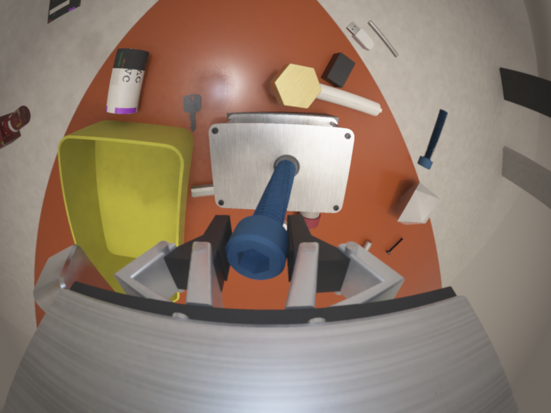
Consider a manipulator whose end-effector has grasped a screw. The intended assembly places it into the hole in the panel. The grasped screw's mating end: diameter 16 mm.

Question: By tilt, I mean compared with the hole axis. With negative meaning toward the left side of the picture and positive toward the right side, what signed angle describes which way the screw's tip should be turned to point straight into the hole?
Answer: -7°
